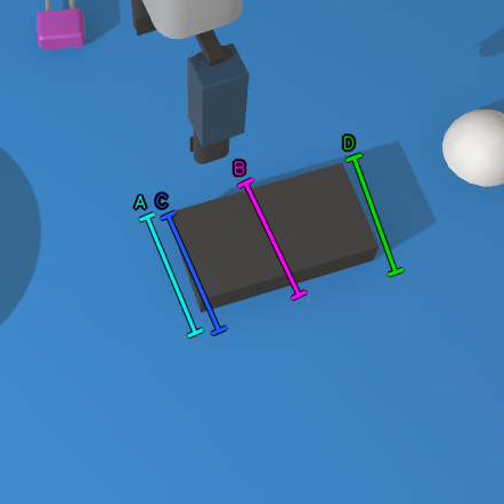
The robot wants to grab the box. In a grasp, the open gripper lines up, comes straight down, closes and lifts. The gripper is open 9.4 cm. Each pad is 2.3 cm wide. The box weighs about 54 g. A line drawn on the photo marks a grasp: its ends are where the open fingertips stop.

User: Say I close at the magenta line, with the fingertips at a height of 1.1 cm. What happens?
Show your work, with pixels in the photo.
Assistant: Open fingertips: (245, 183) and (298, 295)
Way in: clear.
The fingers overlap it by 1.2 cm from their tips.
Width at the pads: 7.0 cm
Once gripped, the pads press on it head-on.
Weight: about 54 g
Center of mass: (272, 236), 0.1 cm horizontally from the middle of where it's gripped
The pads can hold that.
Answer: It's held firmly, and lifts cleanly.
